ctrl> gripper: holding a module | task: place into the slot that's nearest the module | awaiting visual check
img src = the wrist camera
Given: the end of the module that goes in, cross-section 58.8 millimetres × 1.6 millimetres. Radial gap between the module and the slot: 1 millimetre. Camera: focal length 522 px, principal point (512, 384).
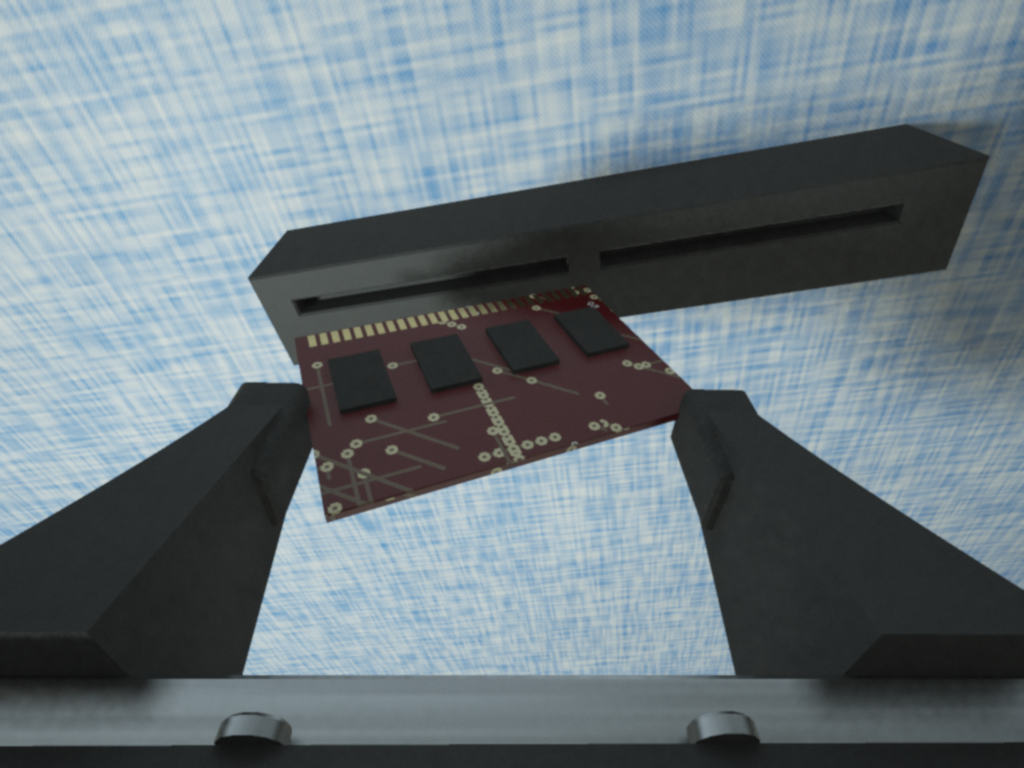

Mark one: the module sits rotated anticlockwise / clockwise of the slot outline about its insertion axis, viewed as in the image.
clockwise
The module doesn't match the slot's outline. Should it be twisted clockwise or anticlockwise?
anticlockwise
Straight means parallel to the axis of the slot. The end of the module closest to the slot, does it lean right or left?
It leans left.
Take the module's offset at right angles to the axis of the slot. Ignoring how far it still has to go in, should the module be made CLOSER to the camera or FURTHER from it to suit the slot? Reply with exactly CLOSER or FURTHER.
FURTHER
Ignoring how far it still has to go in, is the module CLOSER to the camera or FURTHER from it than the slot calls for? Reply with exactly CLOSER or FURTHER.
CLOSER
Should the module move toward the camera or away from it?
away
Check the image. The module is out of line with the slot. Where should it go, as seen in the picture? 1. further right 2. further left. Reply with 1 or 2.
2
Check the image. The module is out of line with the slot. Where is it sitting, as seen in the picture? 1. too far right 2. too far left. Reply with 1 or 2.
1
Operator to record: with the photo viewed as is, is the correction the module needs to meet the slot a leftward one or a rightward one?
Leftward
